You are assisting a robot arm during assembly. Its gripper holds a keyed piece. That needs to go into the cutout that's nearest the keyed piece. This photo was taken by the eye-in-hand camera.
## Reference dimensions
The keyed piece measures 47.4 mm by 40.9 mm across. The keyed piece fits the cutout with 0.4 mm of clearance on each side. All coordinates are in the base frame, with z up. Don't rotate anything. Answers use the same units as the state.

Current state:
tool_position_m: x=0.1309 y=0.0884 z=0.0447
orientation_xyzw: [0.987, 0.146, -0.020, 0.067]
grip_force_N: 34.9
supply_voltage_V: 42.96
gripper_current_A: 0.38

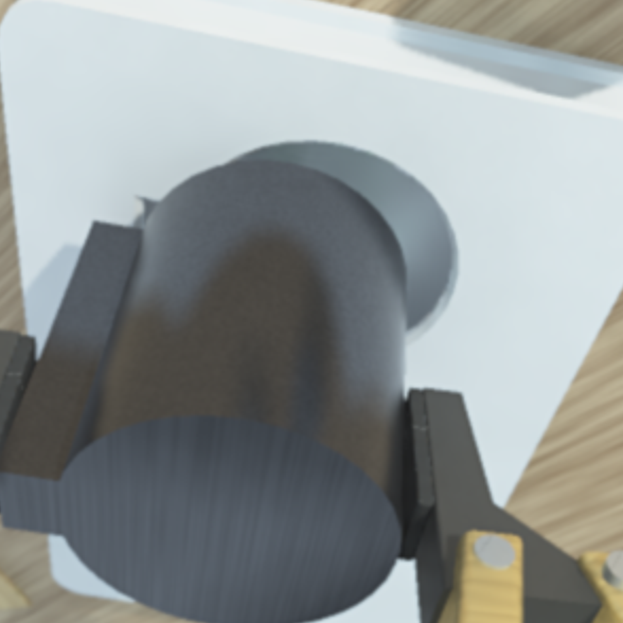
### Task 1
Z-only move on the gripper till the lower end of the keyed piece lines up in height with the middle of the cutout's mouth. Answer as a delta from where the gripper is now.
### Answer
x=0.0000 y=0.0000 z=-0.0050
